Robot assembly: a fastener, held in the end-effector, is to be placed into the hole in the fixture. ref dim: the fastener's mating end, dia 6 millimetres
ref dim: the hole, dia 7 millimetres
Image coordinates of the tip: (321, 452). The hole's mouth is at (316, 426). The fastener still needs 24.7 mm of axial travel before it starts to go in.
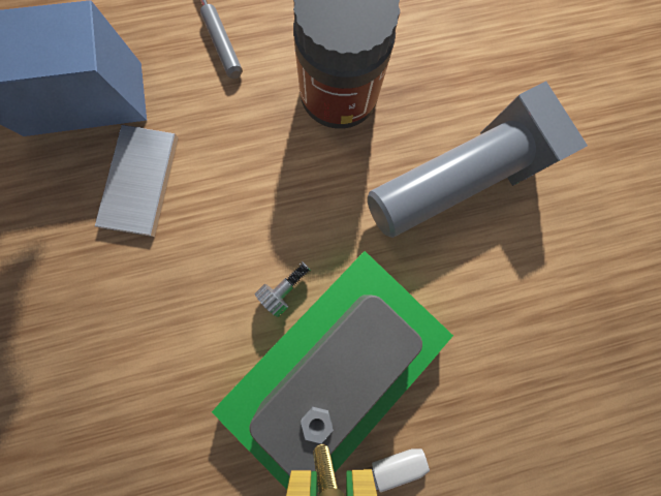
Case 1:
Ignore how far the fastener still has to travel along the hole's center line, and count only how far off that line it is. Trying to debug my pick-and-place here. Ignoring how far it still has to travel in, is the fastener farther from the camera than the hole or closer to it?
Closer
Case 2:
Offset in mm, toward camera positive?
1.4 mm
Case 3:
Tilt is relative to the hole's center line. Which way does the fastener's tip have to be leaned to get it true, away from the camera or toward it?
Away
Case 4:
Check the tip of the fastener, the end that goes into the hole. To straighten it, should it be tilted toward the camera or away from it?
Away from it
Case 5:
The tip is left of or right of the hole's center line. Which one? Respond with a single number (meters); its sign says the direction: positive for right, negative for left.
0.0018
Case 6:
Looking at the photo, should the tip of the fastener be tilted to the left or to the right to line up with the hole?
To the right.
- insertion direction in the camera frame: [-0.04, 0.13, 0.99]
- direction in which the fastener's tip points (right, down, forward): [-0.17, -0.04, 0.99]
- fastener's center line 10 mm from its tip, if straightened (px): (321, 467)
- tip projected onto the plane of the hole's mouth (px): (321, 423)
